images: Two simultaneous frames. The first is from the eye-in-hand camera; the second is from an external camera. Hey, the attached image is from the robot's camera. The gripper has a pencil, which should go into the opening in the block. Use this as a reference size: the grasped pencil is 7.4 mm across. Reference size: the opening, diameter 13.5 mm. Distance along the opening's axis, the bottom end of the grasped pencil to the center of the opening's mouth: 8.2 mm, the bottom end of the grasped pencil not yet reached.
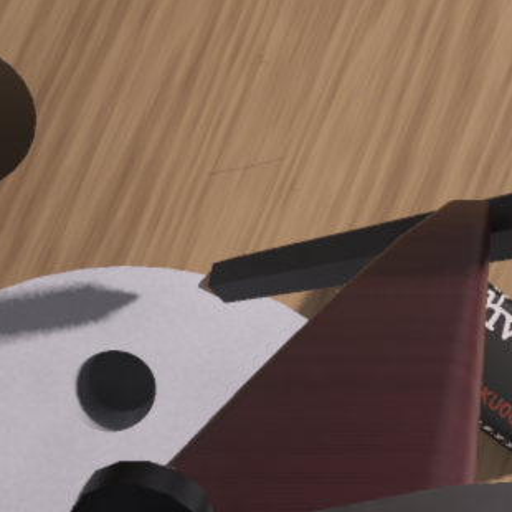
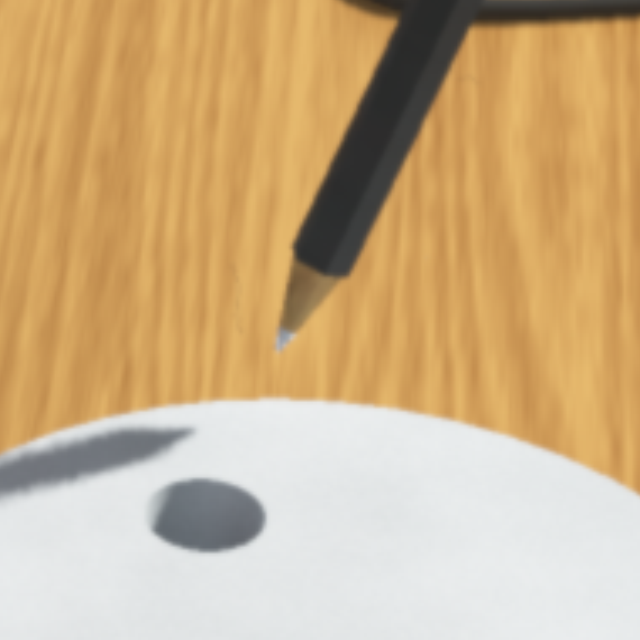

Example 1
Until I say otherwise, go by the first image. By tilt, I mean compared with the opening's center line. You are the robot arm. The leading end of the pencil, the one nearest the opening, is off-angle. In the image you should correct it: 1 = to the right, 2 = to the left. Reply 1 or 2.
1
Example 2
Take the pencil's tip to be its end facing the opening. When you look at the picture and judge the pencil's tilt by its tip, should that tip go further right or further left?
The tip should go further right.
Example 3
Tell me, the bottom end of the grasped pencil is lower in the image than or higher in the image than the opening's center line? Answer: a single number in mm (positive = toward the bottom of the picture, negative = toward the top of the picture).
-17.3
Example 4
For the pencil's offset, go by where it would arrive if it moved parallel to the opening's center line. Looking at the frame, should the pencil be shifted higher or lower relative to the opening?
Lower
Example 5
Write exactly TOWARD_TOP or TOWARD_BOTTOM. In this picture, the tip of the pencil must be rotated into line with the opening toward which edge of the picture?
TOWARD_TOP
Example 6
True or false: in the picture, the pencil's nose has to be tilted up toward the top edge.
True
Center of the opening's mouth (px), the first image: (113, 390)
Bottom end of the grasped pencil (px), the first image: (199, 285)
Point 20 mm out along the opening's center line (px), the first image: (103, 401)
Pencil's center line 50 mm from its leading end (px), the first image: (362, 254)
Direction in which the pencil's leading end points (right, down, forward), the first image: [-0.64, 0.10, 0.76]
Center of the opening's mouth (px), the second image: (204, 514)
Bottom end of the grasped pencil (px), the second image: (277, 349)
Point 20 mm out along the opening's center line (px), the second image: (217, 361)
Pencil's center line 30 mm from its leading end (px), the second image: (392, 109)
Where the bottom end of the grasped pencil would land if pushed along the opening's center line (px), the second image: (271, 410)
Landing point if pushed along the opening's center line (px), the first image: (199, 286)
